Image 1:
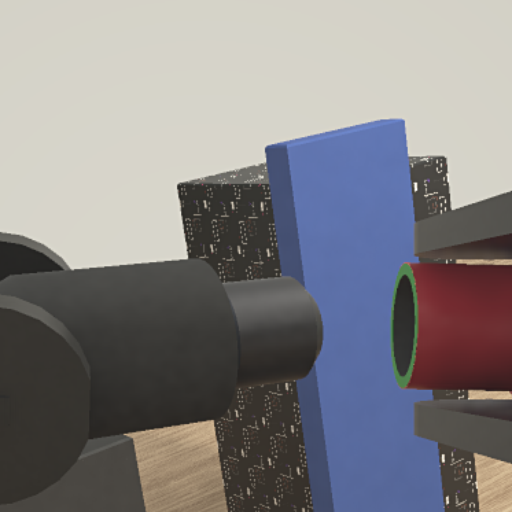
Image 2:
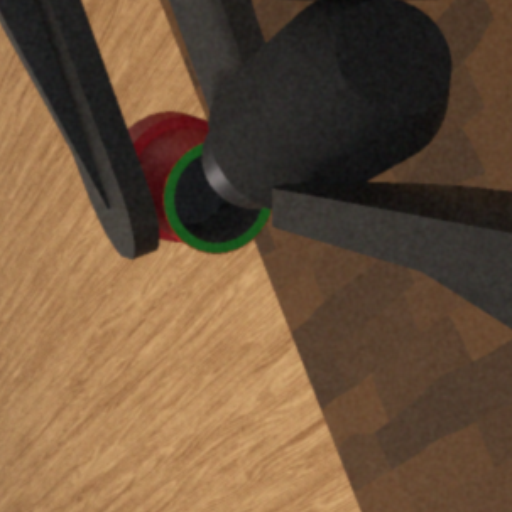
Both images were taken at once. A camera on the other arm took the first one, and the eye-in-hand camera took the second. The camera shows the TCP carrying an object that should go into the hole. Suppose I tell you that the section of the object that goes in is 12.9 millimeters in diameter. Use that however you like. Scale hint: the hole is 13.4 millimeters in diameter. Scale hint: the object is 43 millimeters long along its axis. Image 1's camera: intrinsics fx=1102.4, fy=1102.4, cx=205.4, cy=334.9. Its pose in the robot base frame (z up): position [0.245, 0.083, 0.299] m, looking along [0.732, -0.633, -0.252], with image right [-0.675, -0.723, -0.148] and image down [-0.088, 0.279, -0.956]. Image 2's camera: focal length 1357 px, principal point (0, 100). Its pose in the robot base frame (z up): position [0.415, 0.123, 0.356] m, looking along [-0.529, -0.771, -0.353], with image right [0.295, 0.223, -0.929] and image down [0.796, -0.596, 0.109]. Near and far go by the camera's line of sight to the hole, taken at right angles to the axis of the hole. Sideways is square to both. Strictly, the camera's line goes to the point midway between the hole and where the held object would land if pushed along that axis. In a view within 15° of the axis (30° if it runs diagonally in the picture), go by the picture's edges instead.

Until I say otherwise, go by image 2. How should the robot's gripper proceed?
Tilt the object's back end 21 degrees down in the image and 9 degrees farther from the camera, pivoting on its leading end. Move the object 5.4 mm down in the image and 4.3 mm farther from the camera. Then push it straight in.
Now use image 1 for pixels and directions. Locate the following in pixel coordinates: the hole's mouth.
(403, 325)
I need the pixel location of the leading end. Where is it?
(304, 326)
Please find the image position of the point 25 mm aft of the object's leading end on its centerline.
(115, 350)
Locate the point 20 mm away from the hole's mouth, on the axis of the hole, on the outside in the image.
(251, 322)
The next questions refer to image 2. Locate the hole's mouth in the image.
(219, 196)
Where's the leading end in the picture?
(244, 164)
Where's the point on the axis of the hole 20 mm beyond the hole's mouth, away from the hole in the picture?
(274, 222)
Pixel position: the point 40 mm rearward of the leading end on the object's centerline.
(379, 66)
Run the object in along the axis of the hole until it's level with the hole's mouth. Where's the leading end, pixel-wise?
(208, 150)
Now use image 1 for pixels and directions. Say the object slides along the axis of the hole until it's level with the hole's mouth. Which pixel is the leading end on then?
(415, 329)
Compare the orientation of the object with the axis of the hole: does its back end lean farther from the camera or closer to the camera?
closer
